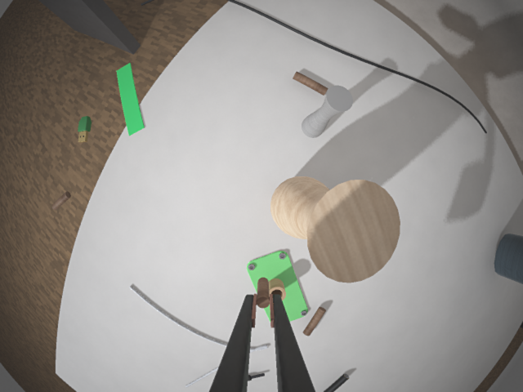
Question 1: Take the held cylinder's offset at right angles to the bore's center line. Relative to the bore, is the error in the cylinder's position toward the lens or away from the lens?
Toward the lens
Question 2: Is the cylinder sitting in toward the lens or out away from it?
in
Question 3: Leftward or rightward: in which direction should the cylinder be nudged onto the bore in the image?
Rightward
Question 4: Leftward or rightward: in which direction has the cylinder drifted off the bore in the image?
Leftward
